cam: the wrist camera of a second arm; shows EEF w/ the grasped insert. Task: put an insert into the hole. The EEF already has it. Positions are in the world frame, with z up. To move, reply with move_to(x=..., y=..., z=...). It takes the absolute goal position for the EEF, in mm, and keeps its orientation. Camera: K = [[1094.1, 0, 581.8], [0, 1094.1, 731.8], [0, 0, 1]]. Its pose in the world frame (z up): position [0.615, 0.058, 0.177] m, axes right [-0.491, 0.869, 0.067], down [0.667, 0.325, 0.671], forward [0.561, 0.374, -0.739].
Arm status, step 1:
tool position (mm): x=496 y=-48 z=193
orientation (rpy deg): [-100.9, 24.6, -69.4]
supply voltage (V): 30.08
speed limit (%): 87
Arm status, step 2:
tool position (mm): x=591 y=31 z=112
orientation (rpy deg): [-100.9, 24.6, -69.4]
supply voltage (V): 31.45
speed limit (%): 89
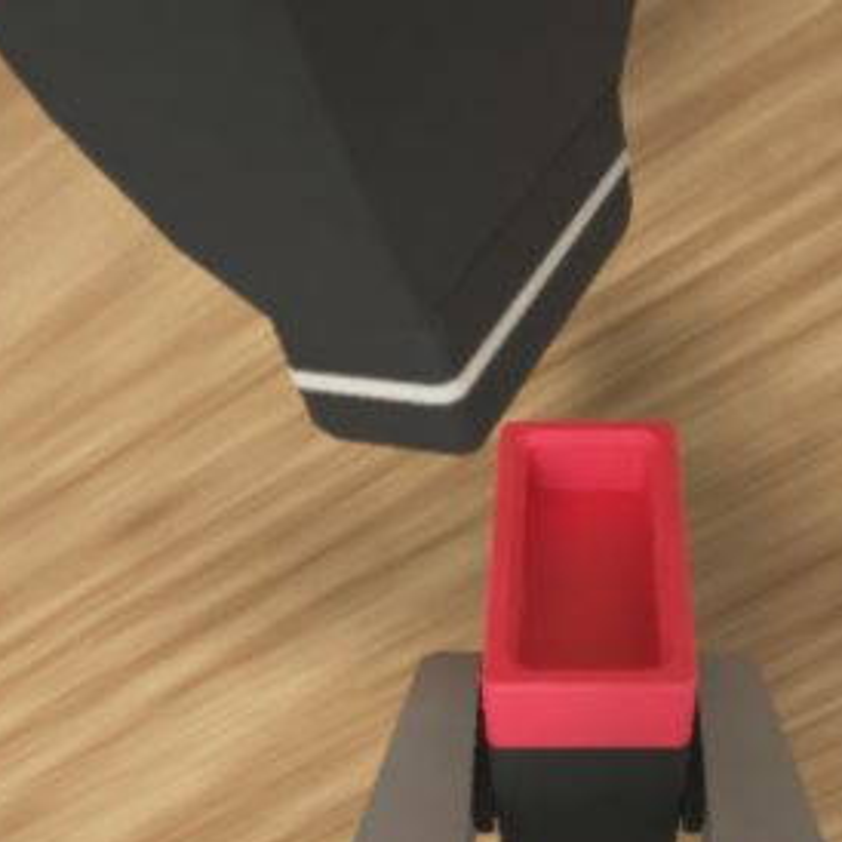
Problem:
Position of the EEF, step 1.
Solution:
x=496 y=-48 z=193

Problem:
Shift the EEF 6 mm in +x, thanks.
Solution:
move_to(x=597, y=31, z=112)
